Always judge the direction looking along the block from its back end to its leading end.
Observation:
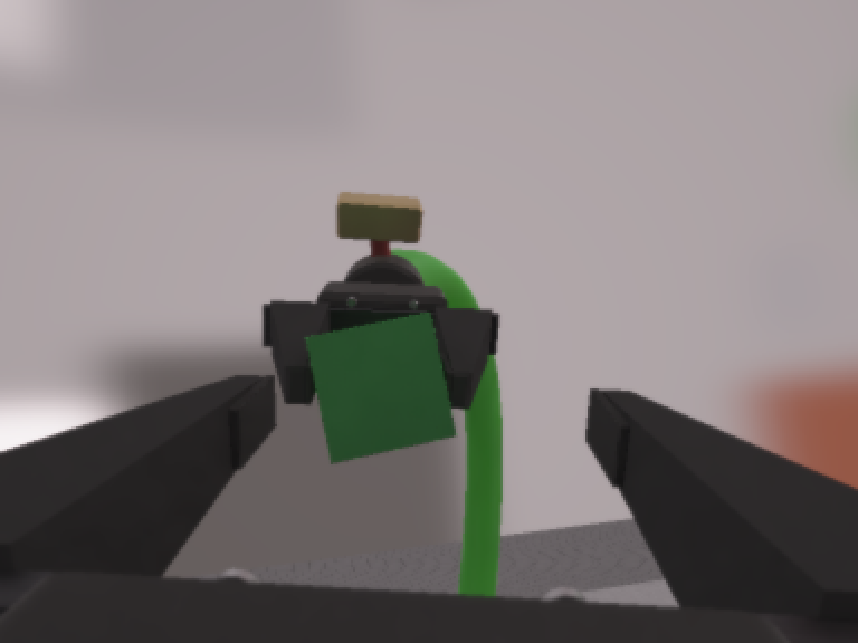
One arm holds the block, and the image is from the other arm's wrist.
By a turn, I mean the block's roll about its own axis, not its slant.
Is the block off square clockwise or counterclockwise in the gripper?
Clockwise
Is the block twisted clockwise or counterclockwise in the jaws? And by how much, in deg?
Clockwise, 14°
